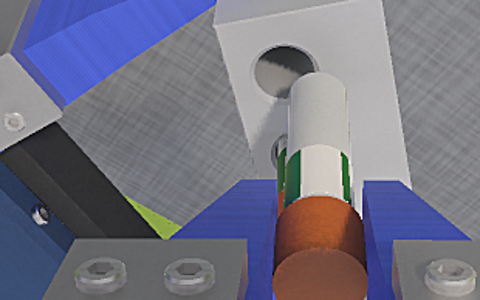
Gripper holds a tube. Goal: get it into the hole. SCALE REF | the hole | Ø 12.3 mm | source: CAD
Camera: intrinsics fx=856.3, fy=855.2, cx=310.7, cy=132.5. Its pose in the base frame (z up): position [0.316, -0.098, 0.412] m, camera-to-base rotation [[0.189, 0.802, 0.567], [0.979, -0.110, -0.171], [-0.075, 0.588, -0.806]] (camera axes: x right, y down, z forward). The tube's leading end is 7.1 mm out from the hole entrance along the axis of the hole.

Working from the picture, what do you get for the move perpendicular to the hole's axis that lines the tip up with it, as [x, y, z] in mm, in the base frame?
[-1.6, -6.2, 0.6]
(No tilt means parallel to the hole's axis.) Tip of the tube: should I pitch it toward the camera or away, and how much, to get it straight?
Toward, 3°
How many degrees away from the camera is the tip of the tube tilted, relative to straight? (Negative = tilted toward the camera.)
3°
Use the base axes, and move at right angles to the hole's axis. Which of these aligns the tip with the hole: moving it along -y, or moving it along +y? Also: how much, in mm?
-y, 6 mm
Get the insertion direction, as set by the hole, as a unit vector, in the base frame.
[0.01, -0.10, -0.99]
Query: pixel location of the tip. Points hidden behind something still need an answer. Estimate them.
[317, 95]
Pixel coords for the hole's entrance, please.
[284, 75]
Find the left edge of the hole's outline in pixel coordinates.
[254, 76]
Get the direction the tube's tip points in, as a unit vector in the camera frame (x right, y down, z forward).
[0.00, -0.53, 0.85]
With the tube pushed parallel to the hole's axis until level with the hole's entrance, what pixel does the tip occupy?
[316, 76]
